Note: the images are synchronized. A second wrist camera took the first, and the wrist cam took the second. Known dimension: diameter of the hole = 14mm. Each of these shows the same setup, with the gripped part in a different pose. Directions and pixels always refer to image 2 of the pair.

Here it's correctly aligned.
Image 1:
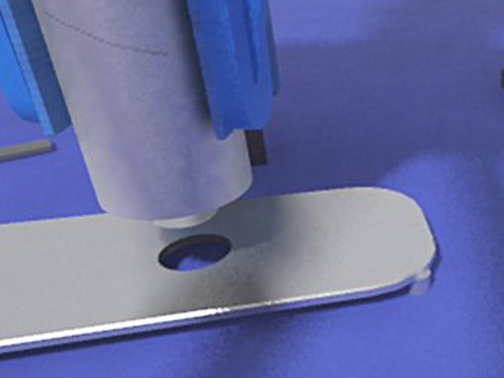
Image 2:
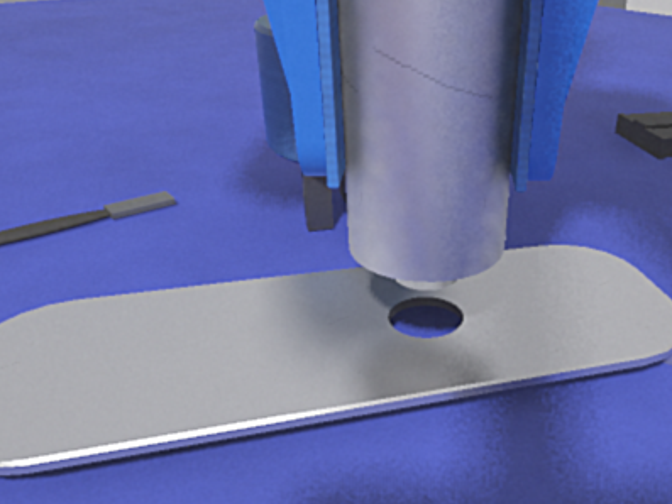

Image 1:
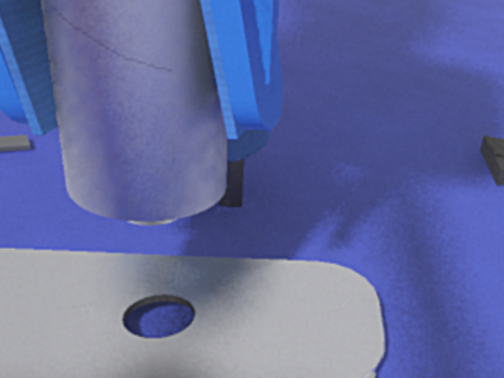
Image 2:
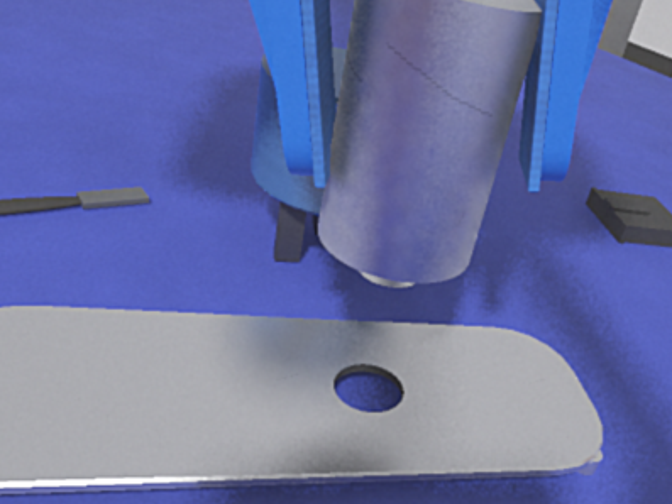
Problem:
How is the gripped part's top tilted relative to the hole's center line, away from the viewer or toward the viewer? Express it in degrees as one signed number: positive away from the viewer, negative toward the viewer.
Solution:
0
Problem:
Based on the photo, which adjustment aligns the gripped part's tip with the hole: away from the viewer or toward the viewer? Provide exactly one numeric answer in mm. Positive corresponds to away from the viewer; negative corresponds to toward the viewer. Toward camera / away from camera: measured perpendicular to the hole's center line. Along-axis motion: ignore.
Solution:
-2
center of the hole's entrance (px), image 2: (369, 387)
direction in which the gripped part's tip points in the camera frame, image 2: [-0.24, 0.83, 0.51]
